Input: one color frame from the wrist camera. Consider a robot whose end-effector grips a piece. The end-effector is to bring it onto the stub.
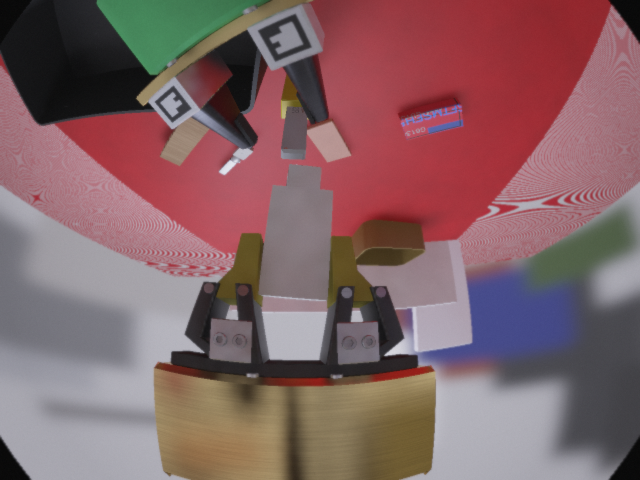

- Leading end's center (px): (304, 171)
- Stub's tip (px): (293, 156)
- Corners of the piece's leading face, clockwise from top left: (289, 163), (321, 166), (319, 178), (289, 175)
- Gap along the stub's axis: 1.2 mm
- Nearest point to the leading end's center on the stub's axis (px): (293, 158)
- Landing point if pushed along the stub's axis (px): (304, 169)
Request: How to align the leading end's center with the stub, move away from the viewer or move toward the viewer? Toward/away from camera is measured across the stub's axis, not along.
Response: Toward
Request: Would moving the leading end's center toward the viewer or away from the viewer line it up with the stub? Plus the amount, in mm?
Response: Toward, 11.2 mm
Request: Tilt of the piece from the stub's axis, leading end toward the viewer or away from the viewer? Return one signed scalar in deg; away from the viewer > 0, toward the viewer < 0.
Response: -5
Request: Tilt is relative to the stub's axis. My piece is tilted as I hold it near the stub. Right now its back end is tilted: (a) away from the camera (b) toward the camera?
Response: a
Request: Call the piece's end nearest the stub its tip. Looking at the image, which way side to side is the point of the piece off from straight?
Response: Right
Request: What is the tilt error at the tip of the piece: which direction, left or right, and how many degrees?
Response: Right, 3°
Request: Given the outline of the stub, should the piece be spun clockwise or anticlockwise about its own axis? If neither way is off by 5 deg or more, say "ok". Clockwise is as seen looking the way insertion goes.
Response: ok
